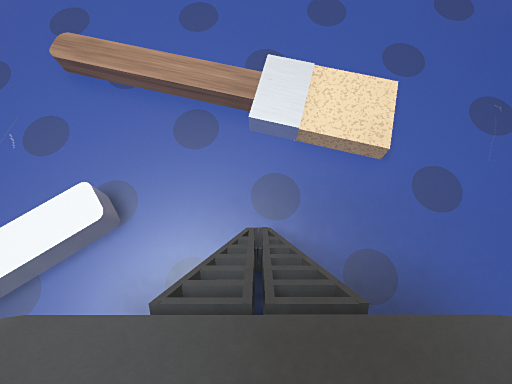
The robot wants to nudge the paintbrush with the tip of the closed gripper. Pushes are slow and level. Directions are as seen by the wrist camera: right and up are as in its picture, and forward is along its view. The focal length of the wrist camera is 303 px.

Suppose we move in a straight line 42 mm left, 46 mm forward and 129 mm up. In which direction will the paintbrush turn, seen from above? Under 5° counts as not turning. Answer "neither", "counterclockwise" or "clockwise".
clockwise

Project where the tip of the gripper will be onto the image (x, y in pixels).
(188, 15)

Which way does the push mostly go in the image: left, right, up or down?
up

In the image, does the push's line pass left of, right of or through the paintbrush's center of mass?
Left of it

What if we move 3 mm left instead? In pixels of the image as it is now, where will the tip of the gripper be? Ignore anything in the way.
(252, 238)
